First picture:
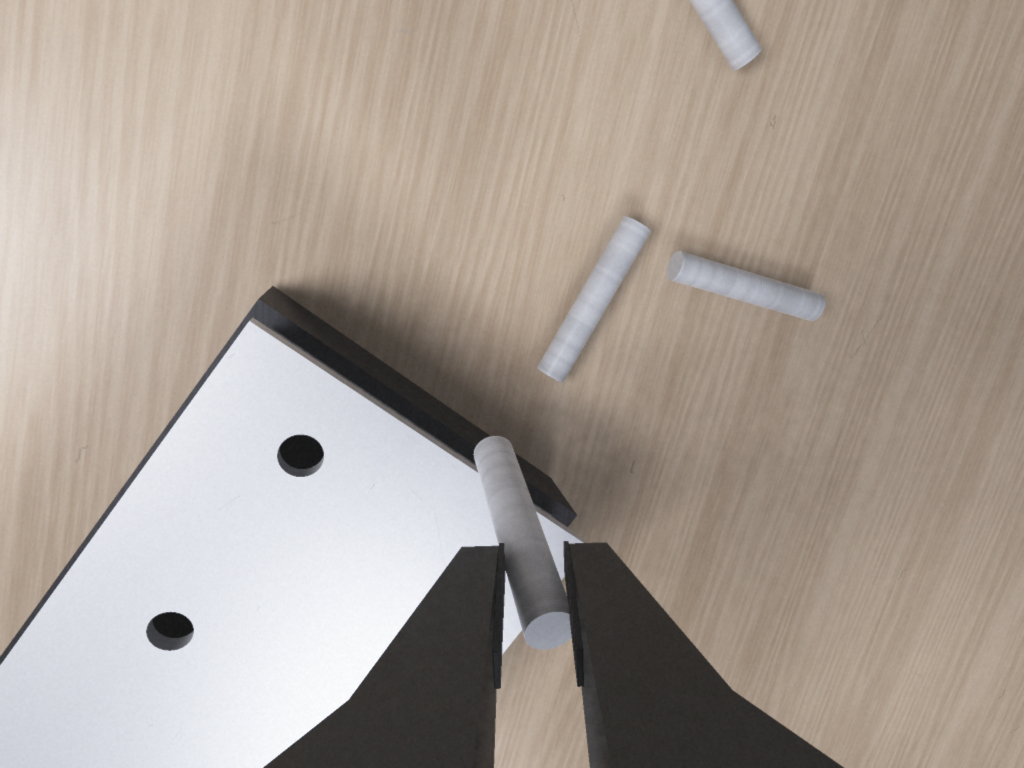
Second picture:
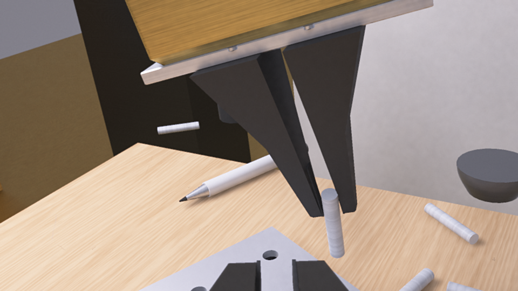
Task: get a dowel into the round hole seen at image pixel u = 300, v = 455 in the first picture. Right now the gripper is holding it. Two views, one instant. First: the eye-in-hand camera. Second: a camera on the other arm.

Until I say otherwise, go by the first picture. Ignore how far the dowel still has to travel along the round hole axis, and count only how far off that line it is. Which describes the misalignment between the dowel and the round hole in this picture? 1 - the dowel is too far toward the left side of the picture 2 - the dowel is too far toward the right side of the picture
2

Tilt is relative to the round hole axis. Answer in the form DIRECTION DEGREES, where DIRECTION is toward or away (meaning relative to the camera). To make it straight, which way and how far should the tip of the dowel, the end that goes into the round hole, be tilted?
away 16

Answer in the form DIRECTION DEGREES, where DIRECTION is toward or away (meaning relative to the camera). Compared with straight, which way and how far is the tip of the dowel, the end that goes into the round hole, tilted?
toward 16

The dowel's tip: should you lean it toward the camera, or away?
away
